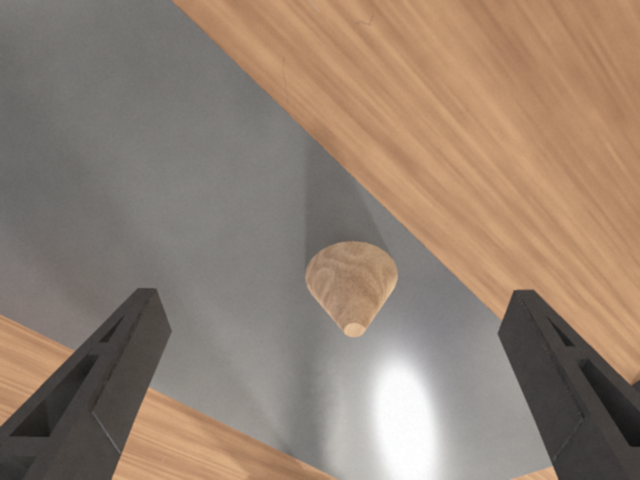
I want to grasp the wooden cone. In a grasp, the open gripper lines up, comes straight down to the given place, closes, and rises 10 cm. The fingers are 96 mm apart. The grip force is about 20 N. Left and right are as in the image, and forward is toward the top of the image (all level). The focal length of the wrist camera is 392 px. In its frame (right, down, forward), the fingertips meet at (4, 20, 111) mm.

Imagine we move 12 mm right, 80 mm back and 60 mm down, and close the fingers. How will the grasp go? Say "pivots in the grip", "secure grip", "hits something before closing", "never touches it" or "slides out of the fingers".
slides out of the fingers

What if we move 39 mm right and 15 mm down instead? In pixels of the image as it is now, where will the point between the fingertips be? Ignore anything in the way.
(456, 277)

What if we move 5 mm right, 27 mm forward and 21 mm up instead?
(359, 296)

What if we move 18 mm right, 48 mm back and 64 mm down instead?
(368, 281)

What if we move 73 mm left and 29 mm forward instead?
(33, 222)
